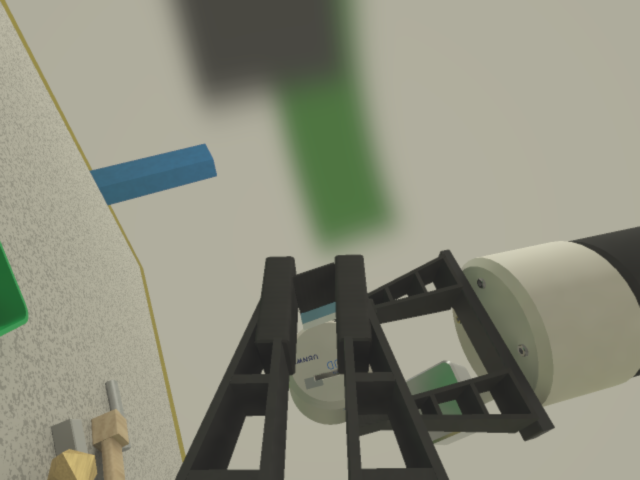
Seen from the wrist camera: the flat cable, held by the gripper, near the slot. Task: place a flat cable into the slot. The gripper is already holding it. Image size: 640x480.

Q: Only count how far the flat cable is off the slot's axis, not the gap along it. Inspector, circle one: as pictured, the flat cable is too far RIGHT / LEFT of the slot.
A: Left
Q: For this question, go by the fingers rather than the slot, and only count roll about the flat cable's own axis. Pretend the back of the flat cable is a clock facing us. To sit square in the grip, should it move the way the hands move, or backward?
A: It should move the way the hands move, 20°.
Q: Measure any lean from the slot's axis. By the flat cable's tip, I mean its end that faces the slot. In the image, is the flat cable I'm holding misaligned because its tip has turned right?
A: Yes
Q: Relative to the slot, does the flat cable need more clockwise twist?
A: Yes.
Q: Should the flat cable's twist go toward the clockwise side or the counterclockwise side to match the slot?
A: clockwise
